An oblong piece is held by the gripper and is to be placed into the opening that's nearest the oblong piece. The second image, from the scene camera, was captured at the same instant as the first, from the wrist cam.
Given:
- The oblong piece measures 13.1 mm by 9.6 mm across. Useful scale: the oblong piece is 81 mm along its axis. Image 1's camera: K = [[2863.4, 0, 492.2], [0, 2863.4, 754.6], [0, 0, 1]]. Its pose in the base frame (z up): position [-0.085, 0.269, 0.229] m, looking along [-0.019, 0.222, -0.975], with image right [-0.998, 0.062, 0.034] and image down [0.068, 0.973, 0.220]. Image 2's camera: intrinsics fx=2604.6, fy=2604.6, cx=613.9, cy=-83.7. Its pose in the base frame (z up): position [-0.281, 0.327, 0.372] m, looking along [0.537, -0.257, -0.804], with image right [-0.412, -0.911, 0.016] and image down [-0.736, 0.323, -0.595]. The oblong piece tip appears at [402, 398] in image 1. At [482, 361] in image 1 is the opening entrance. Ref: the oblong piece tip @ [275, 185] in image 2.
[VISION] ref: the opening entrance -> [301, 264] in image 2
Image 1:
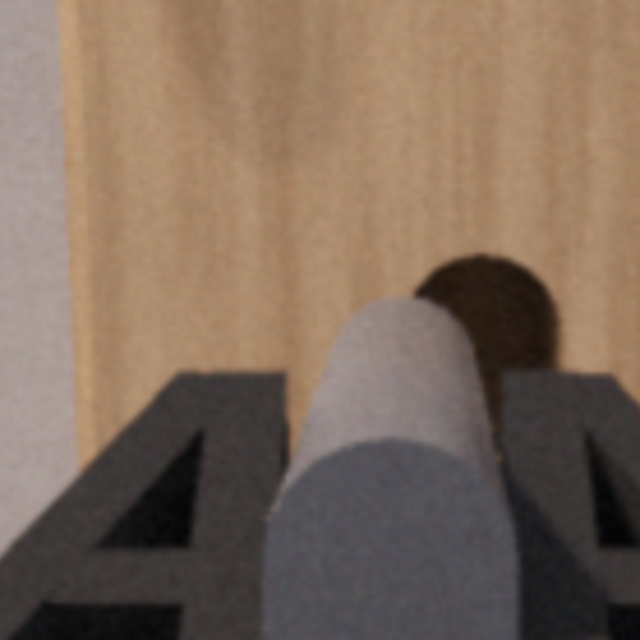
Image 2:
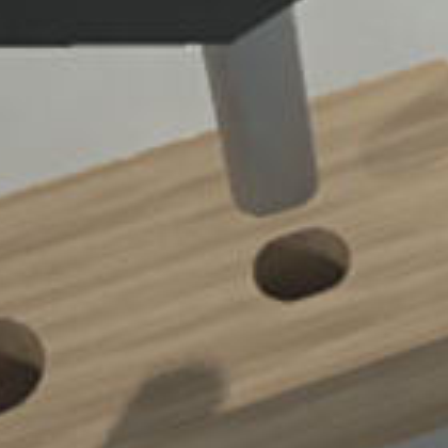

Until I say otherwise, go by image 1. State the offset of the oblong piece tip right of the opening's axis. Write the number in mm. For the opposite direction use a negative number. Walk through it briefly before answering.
Tip at [402, 398], opening at [482, 361]
Gap along the axis ≈ 14.8 mm
Pushed straight in, it lands at [401, 377]
Its miss has a component of 80.5 px left
Scale that way ≈ 14.24 px/mm
Offset = 80.5 / 14.24 = 5.7 mm
=> -5.7
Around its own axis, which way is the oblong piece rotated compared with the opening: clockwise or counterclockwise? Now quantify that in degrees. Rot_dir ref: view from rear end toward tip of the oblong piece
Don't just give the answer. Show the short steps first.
Across its tip, its midline runs from [328, 397] to [475, 398]
Matched to the opening, that would run from [328, 399] to [475, 397]
So it's rolled about 1° clockwise
=> Clockwise, 1°
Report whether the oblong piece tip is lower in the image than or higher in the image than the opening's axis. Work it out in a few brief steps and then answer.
Tip at [402, 398], opening at [482, 361]
Gap along the axis ≈ 14.8 mm
Pushed straight in, it lands at [401, 377]
Its miss has a component of 15.2 px down in the image
Scale that way ≈ 14.31 px/mm
Offset = 15.2 / 14.31 = 1.1 mm
=> Lower
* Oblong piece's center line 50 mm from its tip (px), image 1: [396, 500]
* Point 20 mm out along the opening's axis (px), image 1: [491, 389]
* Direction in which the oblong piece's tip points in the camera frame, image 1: [-0.03, -0.22, 0.98]
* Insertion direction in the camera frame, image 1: [-0.03, -0.22, 0.97]
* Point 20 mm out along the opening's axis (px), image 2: [290, 196]
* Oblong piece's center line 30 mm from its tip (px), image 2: [255, 72]
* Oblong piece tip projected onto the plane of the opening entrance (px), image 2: [284, 235]
